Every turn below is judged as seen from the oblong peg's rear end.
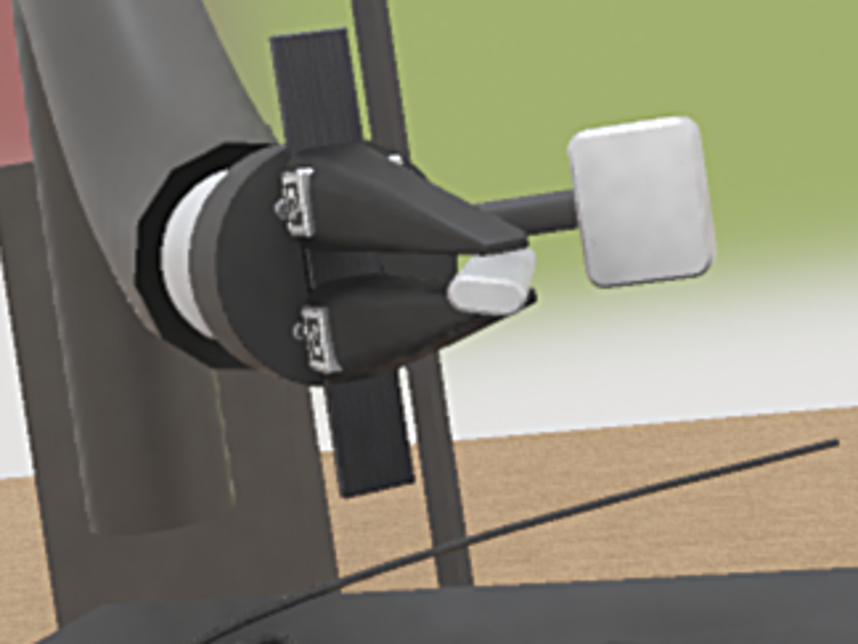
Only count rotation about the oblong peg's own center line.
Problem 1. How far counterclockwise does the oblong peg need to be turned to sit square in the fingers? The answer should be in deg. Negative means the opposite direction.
-14
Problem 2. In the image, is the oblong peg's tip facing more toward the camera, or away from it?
Toward
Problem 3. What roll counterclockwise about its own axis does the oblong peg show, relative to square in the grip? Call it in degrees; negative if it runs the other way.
14
